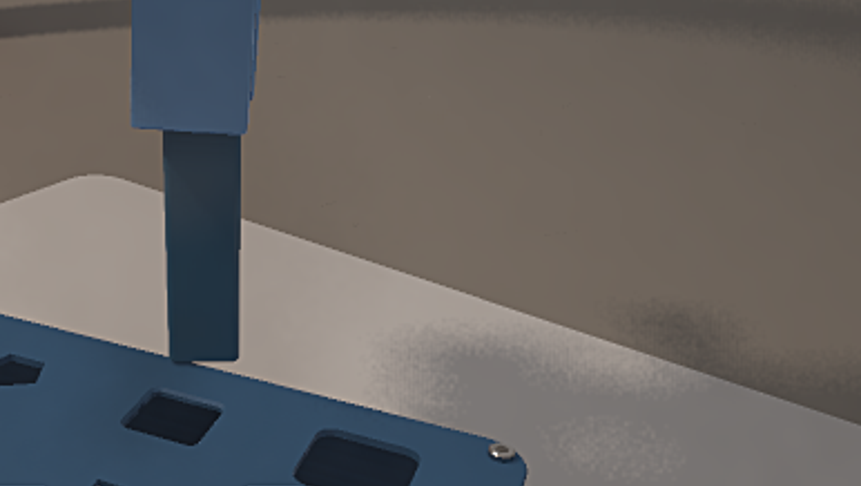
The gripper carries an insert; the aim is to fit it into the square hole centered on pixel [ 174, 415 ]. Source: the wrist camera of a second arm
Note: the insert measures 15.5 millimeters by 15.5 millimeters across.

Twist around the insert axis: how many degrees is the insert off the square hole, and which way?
22°, counterclockwise

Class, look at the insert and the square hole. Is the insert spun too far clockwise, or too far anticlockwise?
anticlockwise

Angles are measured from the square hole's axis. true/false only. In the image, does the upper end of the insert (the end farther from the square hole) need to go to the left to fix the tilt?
false

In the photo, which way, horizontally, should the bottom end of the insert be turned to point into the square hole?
Left

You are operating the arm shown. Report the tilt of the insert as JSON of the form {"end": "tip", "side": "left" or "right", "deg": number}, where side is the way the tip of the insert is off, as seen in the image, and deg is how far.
{"end": "tip", "side": "right", "deg": 3}

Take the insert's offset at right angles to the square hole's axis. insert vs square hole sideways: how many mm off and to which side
6 mm, right

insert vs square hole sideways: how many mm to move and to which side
6 mm, left

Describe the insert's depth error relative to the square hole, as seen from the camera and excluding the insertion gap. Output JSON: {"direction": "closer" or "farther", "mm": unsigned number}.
{"direction": "farther", "mm": 28}
